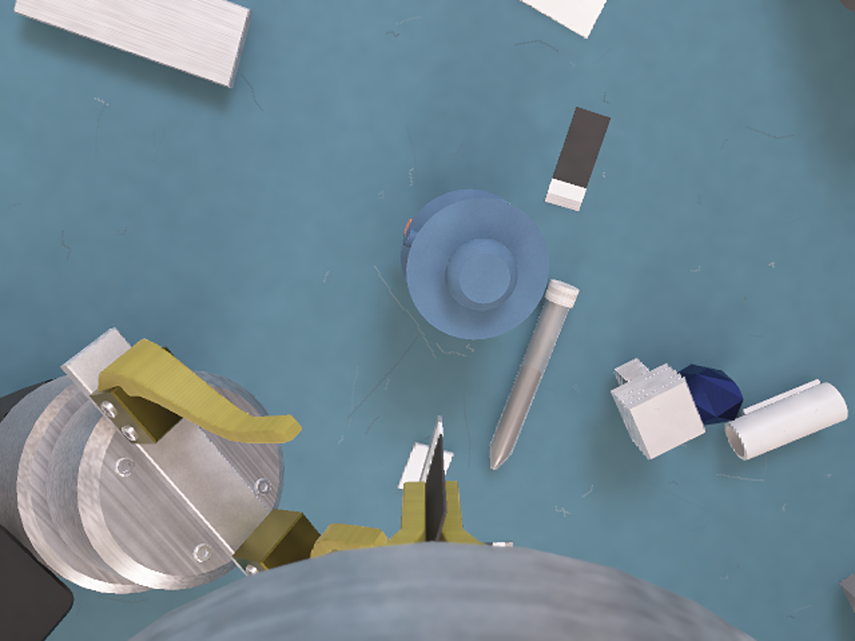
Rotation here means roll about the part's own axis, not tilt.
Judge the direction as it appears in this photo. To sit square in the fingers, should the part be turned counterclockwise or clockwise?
Counterclockwise
